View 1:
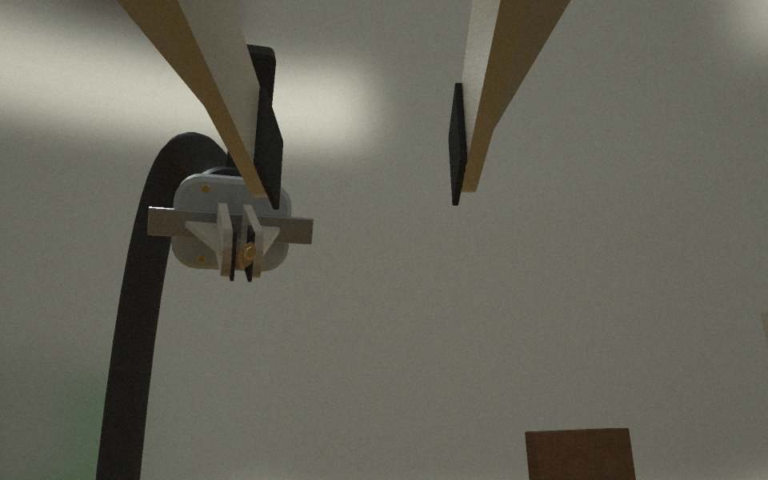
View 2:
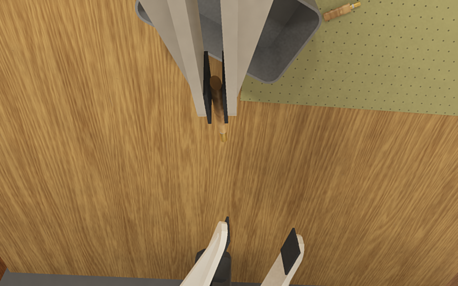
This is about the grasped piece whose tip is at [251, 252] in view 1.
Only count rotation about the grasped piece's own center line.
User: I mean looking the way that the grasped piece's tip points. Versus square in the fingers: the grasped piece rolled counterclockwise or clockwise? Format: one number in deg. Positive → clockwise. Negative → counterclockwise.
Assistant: -13
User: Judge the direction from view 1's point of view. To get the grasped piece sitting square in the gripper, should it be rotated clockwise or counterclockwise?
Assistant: counterclockwise
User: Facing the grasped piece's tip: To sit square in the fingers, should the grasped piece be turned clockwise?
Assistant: no
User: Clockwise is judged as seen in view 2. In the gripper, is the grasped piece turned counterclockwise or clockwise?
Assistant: counterclockwise
